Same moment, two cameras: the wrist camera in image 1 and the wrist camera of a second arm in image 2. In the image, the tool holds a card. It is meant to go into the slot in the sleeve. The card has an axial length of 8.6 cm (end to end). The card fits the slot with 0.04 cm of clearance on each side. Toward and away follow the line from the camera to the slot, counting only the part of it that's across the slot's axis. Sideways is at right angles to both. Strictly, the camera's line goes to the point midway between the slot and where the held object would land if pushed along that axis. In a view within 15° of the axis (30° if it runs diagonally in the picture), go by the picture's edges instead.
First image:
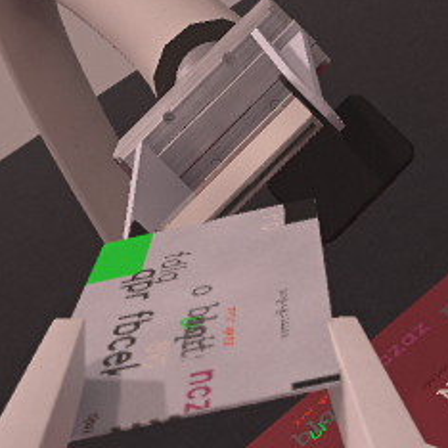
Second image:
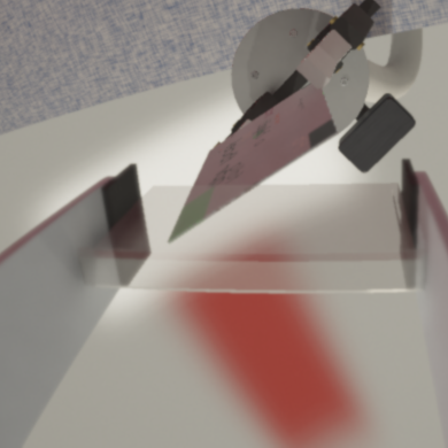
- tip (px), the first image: [209, 222]
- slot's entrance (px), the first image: [240, 198]
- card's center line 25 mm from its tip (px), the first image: [201, 262]
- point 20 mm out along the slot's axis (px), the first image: [244, 219]
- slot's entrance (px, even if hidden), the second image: [272, 192]
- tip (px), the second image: [248, 190]
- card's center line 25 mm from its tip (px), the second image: [253, 160]
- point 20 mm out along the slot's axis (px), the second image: [282, 165]
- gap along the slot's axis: 11.7 mm
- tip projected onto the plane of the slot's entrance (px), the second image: [239, 208]
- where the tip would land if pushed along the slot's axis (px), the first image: [208, 209]
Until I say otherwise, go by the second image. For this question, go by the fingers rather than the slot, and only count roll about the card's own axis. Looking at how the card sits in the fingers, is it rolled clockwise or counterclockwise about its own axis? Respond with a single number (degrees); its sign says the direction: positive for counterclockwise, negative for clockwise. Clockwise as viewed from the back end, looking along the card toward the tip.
14.1
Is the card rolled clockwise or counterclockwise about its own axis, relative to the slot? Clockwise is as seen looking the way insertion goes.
clockwise
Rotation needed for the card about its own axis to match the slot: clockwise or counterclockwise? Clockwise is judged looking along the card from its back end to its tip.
counterclockwise
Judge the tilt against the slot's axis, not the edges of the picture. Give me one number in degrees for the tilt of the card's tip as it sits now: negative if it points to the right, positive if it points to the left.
-6.2°
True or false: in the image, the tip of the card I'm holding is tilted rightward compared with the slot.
True
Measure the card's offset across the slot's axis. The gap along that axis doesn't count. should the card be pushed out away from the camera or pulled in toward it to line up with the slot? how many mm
pulled in toward the camera, 6.9 mm
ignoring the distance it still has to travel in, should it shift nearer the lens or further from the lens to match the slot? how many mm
nearer the lens, 6.9 mm
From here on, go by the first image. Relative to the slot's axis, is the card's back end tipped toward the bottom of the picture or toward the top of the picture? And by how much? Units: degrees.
5.1° down
